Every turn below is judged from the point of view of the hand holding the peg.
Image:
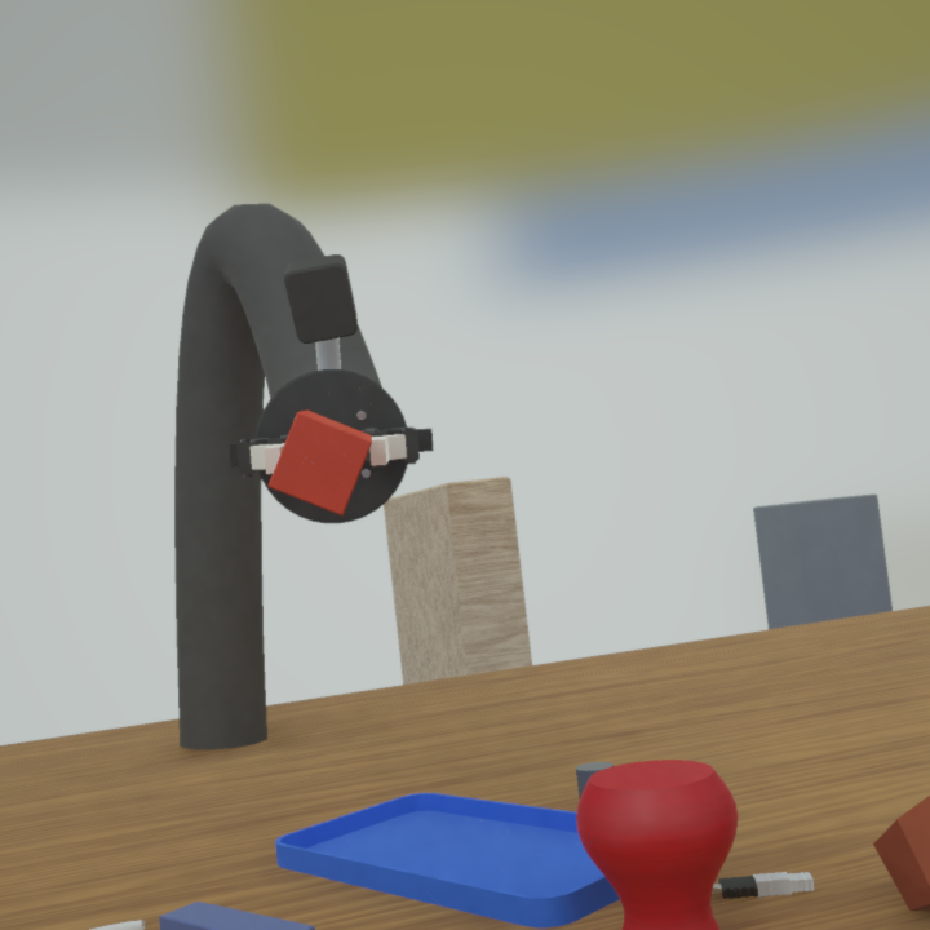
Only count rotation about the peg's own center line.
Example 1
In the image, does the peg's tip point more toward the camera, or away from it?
toward
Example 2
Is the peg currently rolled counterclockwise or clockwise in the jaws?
counterclockwise
